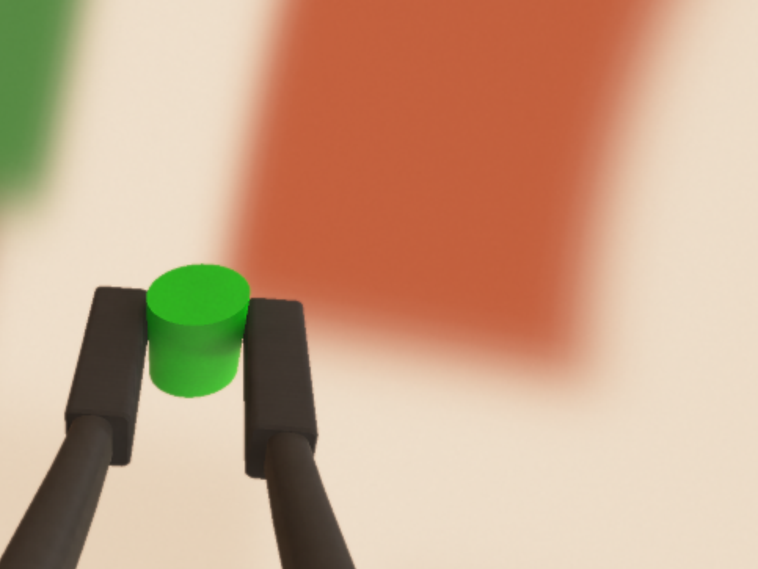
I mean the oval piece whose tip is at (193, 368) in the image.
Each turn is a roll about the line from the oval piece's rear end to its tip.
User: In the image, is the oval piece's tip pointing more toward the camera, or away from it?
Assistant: away

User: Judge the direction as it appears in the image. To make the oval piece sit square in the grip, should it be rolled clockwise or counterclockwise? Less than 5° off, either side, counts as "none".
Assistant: clockwise

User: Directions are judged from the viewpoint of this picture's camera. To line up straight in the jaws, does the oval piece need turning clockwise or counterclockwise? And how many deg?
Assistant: clockwise, 12°
